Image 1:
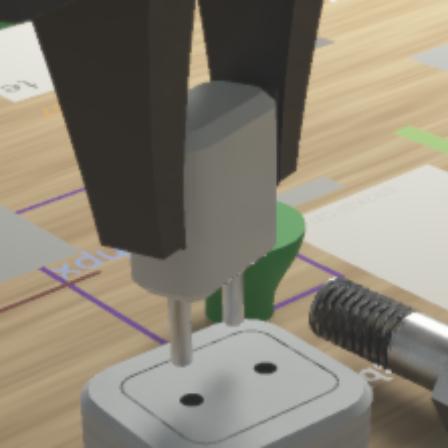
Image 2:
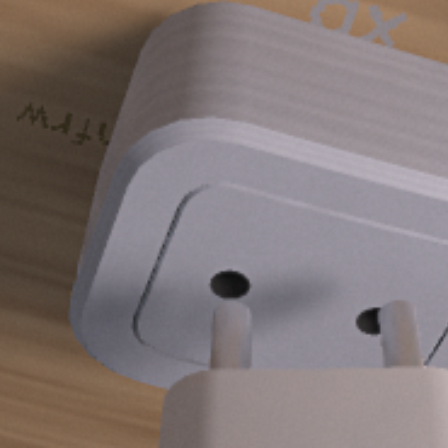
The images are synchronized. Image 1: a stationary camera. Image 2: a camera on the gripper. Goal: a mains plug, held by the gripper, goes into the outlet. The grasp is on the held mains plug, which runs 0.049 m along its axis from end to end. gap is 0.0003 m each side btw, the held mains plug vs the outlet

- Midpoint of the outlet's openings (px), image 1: [229, 383]
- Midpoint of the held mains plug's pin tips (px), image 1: [208, 342]
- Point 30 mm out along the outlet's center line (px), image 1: [229, 250]
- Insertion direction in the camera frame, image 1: [0.05, 0.81, 0.58]
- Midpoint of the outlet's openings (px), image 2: [303, 304]
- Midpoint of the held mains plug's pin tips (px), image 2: [314, 312]
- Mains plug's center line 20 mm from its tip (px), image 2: [320, 439]
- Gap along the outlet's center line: 7.4 mm
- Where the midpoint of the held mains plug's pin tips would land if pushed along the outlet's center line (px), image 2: [314, 270]
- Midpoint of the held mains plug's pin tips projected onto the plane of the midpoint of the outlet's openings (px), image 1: [208, 373]
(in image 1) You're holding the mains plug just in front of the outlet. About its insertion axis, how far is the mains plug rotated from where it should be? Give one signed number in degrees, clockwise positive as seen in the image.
-19°
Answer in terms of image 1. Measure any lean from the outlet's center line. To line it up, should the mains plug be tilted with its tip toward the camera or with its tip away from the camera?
Tilt it 2° with its tip away from the camera.
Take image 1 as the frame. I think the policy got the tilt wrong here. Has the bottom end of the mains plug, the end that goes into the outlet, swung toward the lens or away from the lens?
toward
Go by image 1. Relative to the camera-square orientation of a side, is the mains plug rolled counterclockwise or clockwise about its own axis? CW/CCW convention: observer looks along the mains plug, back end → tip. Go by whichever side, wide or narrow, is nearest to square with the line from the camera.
Clockwise
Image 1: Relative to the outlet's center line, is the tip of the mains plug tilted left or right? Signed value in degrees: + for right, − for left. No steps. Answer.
1
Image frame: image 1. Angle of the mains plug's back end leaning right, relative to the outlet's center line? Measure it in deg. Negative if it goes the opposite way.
-1
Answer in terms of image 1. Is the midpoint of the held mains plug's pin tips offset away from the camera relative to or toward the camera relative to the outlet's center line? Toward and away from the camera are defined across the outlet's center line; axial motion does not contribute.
Away
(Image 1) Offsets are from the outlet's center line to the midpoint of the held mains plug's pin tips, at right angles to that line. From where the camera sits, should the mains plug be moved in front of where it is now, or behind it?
in front
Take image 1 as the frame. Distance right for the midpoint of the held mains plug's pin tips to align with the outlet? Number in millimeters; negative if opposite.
4.2
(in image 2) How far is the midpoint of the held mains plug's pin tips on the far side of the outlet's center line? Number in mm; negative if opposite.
-5.7
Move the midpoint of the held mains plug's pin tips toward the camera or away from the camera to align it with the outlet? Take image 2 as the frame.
Away
